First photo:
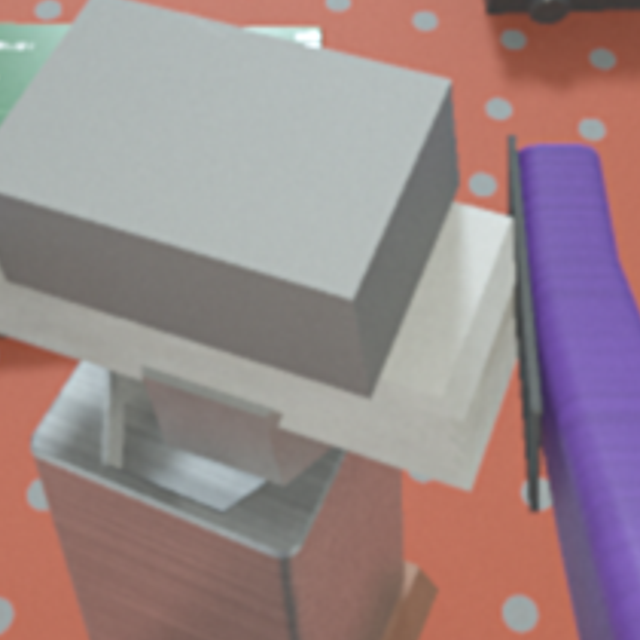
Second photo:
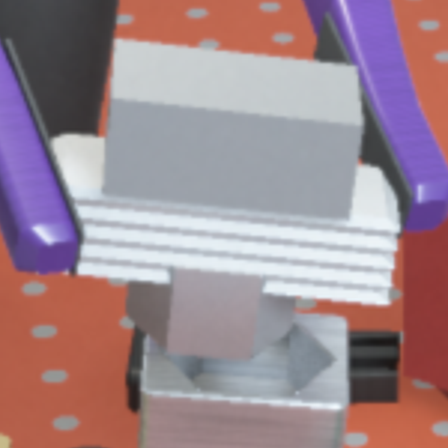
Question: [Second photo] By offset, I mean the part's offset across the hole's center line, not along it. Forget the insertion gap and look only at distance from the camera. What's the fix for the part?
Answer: Move it away from the camera.
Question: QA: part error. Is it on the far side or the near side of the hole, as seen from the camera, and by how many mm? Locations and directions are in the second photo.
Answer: Near side, 1 mm
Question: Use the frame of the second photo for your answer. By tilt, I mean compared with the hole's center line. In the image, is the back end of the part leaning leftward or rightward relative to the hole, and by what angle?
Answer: Rightward, 2°
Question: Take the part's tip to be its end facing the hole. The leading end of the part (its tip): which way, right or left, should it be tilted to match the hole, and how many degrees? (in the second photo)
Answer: Right, 2°
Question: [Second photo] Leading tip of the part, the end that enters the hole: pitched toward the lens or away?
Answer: Toward the lens
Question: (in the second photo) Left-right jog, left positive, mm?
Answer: -6 mm
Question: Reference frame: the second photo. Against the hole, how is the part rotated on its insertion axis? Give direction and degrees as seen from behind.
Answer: Anticlockwise 2°
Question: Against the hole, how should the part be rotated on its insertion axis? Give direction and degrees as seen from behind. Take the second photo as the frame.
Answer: Clockwise 2°
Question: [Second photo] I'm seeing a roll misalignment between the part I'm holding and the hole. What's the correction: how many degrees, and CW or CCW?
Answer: 2° CW
